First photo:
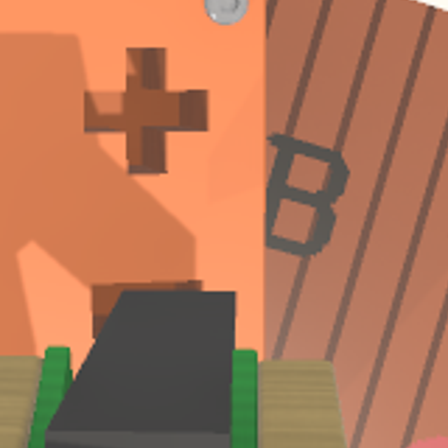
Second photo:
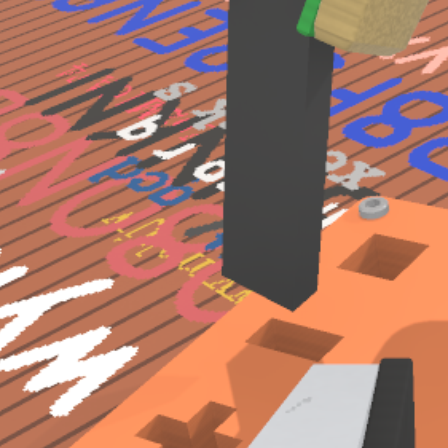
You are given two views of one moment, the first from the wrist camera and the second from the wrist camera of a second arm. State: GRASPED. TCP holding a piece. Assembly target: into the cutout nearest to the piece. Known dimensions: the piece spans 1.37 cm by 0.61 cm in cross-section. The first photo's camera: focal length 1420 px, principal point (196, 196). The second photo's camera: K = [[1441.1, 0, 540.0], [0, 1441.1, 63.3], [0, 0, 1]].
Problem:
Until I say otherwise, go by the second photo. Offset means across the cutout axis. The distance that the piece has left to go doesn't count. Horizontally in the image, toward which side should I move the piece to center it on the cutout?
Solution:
The right.
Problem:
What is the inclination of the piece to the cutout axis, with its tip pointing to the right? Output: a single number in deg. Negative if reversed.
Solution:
-10.8
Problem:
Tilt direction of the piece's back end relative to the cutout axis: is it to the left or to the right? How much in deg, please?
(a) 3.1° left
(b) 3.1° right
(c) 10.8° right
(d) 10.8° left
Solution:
c
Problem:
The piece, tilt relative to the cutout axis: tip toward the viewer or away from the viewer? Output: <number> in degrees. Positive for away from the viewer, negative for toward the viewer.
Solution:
+10.6
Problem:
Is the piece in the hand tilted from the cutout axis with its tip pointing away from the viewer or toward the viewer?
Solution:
away
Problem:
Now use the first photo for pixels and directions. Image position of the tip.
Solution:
(179, 315)
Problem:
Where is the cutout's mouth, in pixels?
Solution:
(147, 309)
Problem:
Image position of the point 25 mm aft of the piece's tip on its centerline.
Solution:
(168, 357)
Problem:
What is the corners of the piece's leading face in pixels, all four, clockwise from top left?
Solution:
(123, 289), (236, 290), (235, 341), (123, 339)
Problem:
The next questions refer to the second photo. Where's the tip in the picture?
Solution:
(269, 283)
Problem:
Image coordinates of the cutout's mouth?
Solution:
(294, 339)
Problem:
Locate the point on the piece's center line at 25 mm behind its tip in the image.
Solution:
(275, 152)
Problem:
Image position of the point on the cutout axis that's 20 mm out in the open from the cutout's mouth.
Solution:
(272, 231)
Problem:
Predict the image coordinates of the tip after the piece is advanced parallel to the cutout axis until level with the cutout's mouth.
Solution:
(281, 340)
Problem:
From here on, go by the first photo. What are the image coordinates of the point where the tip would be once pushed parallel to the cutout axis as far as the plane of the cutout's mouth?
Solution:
(161, 300)
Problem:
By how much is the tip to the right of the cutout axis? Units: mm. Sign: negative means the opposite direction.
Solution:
+2
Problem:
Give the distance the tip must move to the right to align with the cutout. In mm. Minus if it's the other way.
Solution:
-2
